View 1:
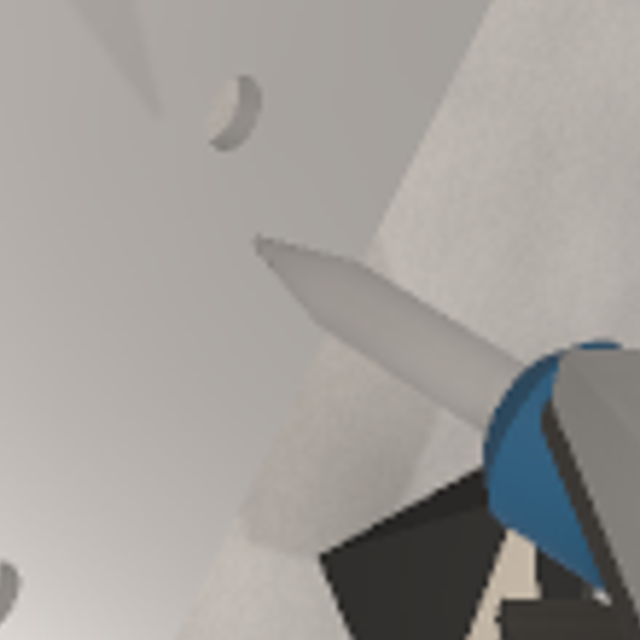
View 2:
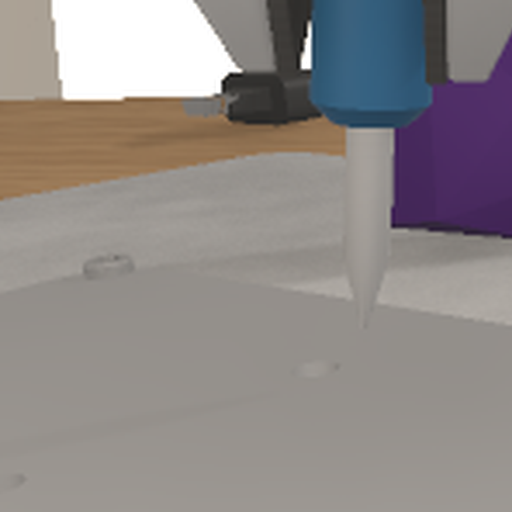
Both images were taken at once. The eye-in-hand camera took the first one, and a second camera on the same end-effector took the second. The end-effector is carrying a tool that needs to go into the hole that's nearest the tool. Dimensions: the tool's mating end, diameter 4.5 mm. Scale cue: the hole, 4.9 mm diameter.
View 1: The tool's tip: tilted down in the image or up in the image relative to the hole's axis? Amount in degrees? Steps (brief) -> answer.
Tip at (255, 241)
10 mm back along its center line: (384, 322)
If it were straight, that would be at (389, 302)
The difference has a component of 20.7 px down in the image
At about 17.48 px/mm, that's 20.7 / 17.48 = 1.2 mm
Its rear end leans asin(1.2 / 10) = 7° that way, so its tip points up in the image
Answer: up, 7°
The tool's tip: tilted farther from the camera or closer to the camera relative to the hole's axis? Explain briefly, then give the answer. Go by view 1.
Tip at (255, 241)
10 mm back along its center line: (384, 322)
If it were straight, that would be at (389, 302)
The difference has a component of 4.7 px farther from the camera
At about 9.31 px/mm, that's 4.7 / 9.31 = 0.5 mm
Its rear end leans asin(0.5 / 10) = 3° that way, so its tip points closer to the camera
Answer: closer
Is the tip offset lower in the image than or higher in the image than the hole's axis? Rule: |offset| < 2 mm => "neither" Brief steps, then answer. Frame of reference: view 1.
Tip at (255, 241), hole at (234, 113)
Gap along the axis ≈ 4.8 mm
Pushed straight in, it lands at (196, 214)
Its miss has a component of 107.7 px down in the image
Scale that way ≈ 16.09 px/mm
Offset = 107.7 / 16.09 = 6.7 mm
Answer: lower
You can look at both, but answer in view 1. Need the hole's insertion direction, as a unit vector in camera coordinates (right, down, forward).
[-0.63, -0.28, 0.73]
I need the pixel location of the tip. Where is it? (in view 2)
(364, 327)
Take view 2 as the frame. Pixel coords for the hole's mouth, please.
(315, 369)
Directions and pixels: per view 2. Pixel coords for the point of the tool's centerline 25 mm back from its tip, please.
(372, 68)
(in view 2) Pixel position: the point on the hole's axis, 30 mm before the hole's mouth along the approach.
(285, 67)
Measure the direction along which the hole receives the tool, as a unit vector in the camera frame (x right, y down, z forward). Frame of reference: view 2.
[0.08, 0.99, 0.10]
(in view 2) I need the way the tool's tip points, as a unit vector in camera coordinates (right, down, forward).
[-0.05, 0.99, 0.13]
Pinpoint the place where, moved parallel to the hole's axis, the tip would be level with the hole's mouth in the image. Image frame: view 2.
(368, 375)
